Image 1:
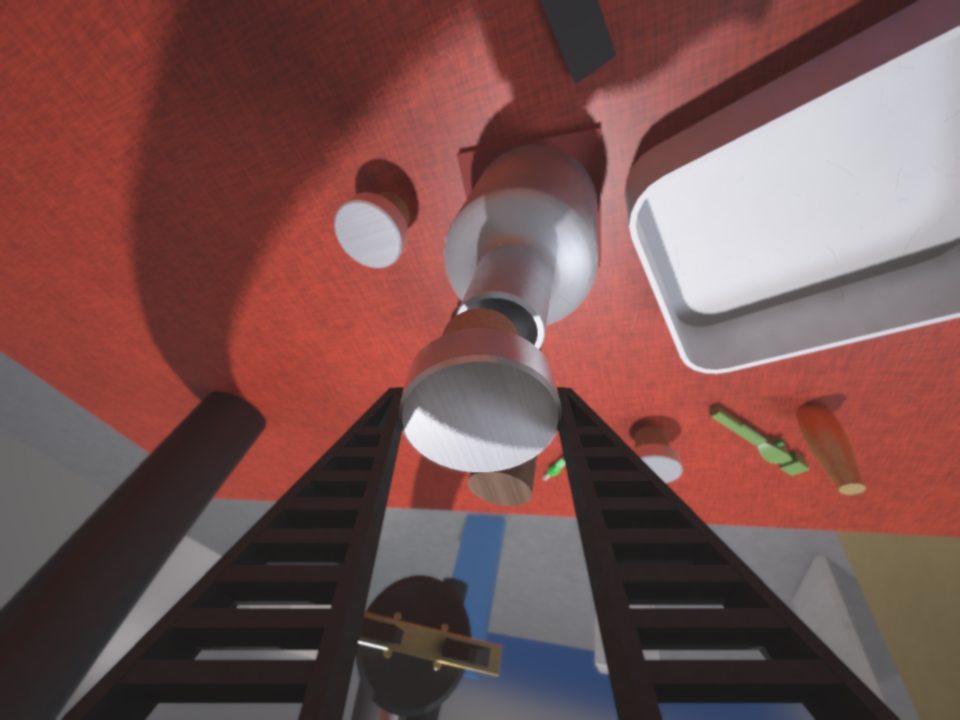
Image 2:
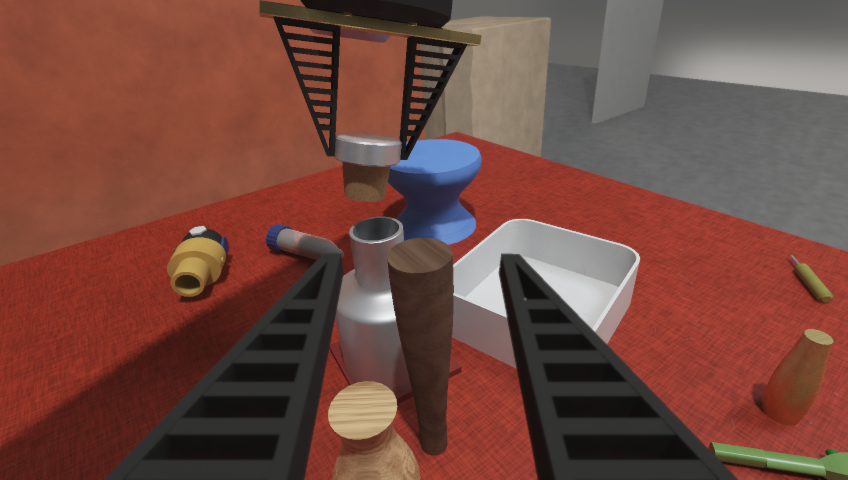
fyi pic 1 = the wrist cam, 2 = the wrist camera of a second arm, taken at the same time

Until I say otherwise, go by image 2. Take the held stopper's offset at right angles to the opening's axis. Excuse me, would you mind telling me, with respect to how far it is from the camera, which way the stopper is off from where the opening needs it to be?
Too far from the camera
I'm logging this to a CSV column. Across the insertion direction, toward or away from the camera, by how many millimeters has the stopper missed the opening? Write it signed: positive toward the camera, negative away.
-9
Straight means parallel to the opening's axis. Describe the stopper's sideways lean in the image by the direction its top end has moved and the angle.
Right, 11°
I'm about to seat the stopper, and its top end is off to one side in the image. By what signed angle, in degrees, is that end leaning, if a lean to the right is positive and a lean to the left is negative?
11°
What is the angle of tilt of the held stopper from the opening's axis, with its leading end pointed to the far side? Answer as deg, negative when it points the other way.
-9
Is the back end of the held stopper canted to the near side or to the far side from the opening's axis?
Far side
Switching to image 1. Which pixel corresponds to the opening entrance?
x=498, y=330
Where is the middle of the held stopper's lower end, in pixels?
x=480, y=342
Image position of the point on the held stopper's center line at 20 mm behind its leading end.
x=480, y=383
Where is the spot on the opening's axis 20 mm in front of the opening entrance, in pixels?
x=488, y=368
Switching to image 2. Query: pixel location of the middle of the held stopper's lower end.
x=364, y=196
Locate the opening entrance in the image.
x=375, y=228
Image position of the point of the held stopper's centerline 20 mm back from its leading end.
x=366, y=163
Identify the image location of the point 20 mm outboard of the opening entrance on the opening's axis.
x=372, y=199
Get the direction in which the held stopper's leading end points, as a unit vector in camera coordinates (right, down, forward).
[-0.10, 0.94, 0.33]
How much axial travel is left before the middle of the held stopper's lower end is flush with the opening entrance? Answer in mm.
19 mm
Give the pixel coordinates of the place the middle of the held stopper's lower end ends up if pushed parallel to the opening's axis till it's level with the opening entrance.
x=368, y=222
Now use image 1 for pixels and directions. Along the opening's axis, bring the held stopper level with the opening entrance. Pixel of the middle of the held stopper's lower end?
x=491, y=308
